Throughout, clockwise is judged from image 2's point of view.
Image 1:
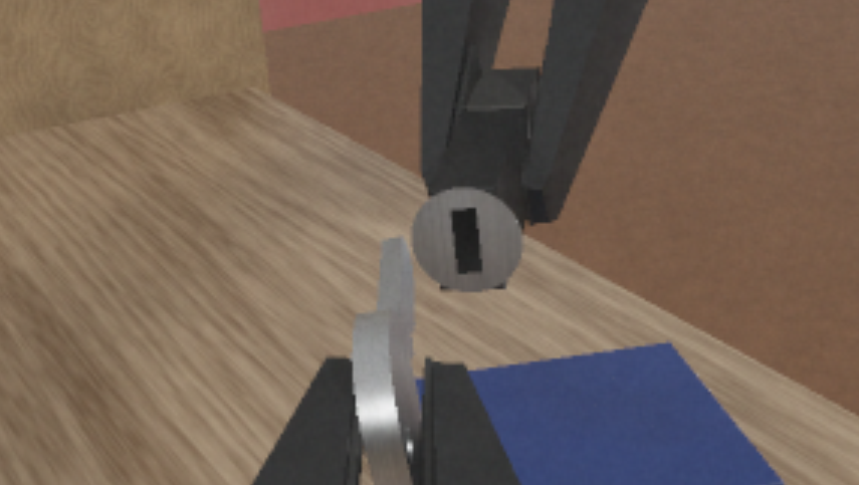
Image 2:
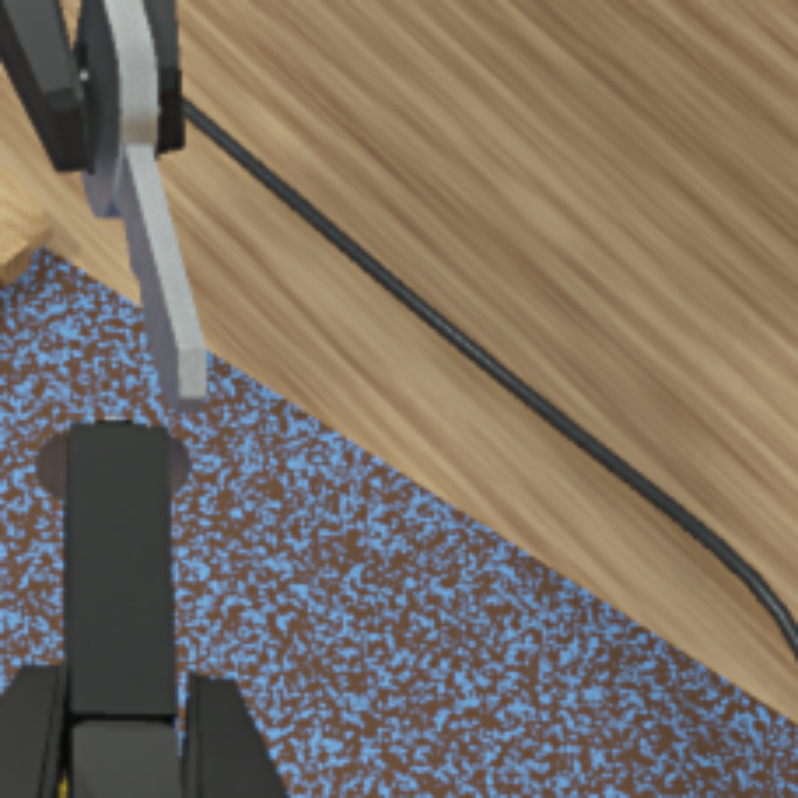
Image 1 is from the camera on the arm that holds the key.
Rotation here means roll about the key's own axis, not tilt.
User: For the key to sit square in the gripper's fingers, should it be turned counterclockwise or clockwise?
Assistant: Counterclockwise
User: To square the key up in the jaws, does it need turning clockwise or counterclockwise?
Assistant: Counterclockwise
